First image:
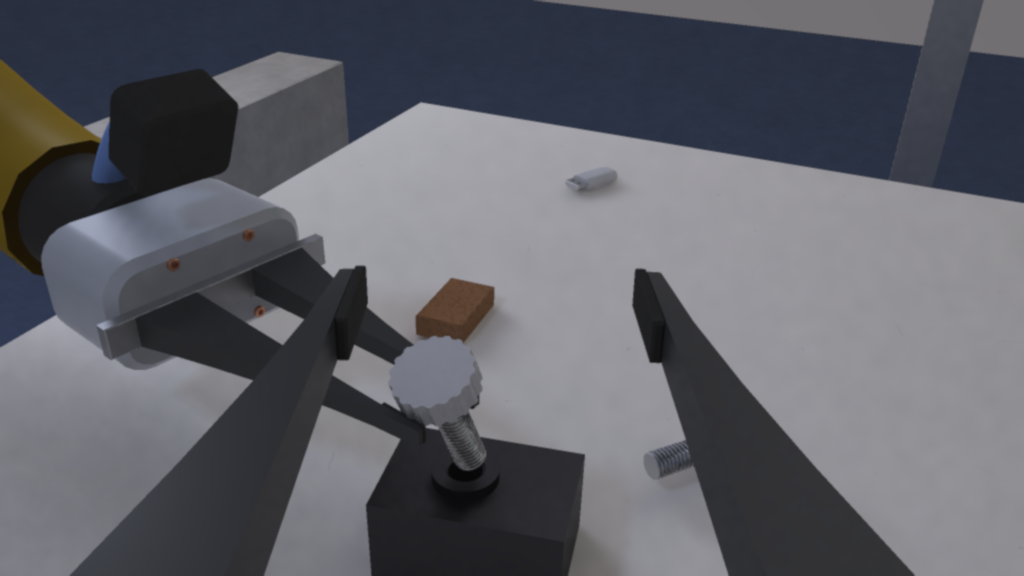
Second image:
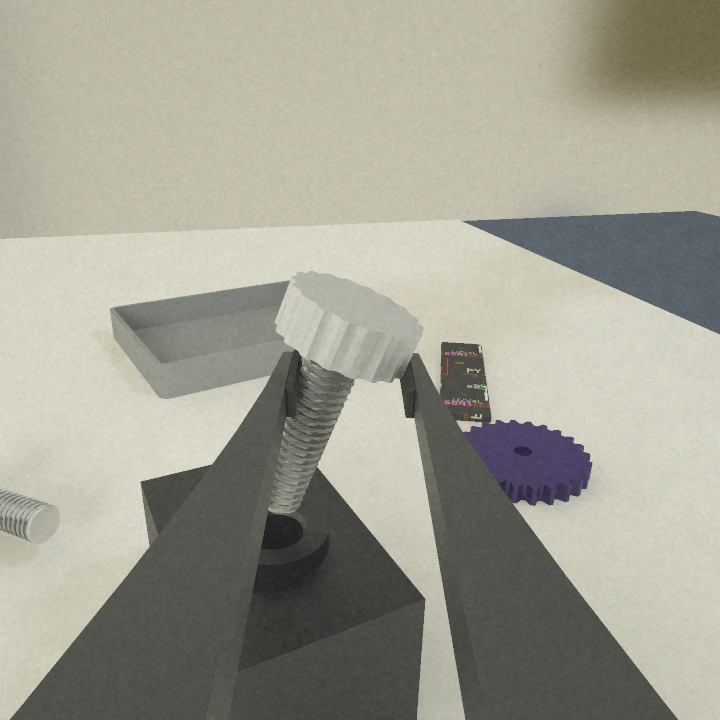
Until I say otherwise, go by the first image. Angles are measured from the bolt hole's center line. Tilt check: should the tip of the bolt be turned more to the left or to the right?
left

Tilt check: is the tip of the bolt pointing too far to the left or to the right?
right

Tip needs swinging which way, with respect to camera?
Toward the camera.

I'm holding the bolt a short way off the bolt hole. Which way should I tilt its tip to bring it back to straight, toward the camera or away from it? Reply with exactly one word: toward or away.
toward

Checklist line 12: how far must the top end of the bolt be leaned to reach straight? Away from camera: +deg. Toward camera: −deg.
16°

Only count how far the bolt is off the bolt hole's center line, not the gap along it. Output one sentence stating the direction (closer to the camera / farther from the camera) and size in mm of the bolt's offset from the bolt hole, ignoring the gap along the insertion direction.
The bolt is 2 mm closer to the camera.

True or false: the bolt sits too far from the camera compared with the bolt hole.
False

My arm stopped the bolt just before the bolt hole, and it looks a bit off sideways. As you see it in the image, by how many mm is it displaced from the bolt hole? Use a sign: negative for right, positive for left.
-2 mm

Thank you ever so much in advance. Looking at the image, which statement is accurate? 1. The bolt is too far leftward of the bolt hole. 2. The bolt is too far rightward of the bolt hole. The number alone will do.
2
